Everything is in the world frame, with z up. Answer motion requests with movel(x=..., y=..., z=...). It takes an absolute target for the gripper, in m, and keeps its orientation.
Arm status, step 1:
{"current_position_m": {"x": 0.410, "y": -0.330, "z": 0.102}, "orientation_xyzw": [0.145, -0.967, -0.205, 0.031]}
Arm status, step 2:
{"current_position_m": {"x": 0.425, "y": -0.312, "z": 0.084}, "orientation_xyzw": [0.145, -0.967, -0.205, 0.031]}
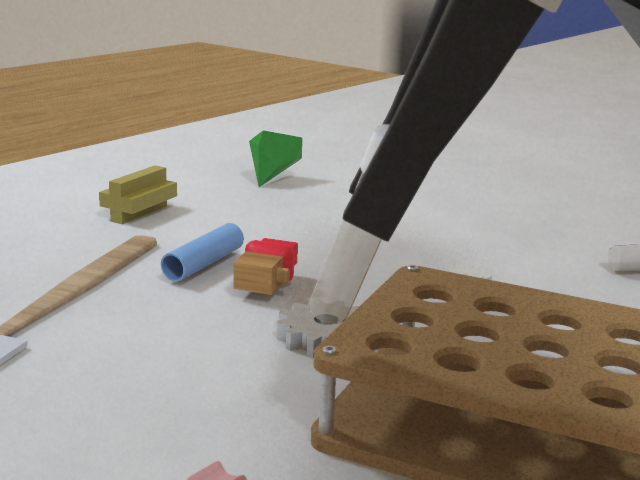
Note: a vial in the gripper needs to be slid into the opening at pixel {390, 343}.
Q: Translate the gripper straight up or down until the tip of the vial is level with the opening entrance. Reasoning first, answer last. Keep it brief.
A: Now at {"x": 0.425, "y": -0.312, "z": 0.084}
Move by {"x": 0.000, "y": 0.000, "z": -0.013}
x: 0.425 + 0.000 = 0.425
y: -0.312 + 0.000 = -0.312
z: 0.084 - 0.013 = 0.071
=> movel(x=0.425, y=-0.312, z=0.071)
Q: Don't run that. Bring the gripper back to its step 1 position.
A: movel(x=0.410, y=-0.330, z=0.102)
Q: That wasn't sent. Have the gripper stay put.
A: movel(x=0.425, y=-0.312, z=0.084)
